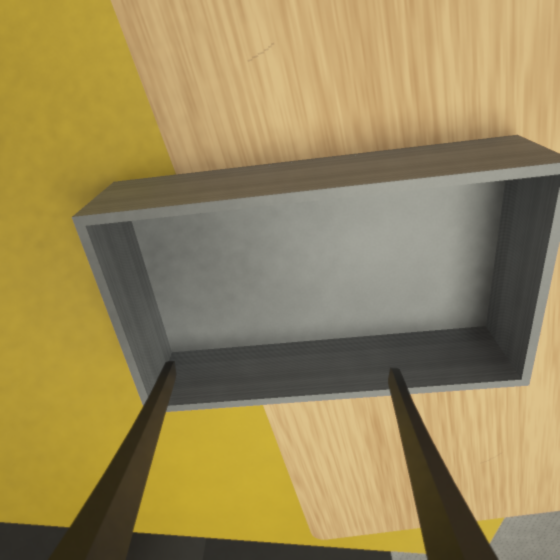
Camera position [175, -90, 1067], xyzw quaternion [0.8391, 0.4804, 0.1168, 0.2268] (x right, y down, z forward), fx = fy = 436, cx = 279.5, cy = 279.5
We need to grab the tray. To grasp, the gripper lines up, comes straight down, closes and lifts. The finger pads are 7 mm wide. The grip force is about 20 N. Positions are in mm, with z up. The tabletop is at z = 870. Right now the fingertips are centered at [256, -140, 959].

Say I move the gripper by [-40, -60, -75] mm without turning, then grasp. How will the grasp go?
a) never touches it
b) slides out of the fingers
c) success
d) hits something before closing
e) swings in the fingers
c

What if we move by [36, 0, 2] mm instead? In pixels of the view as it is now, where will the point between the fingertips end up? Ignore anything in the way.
[334, 444]

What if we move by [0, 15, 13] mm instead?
[326, 381]

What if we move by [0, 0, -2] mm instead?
[282, 367]

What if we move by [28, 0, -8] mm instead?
[321, 407]

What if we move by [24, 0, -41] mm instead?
[312, 344]

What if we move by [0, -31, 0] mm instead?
[204, 405]

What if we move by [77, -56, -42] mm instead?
[266, 457]
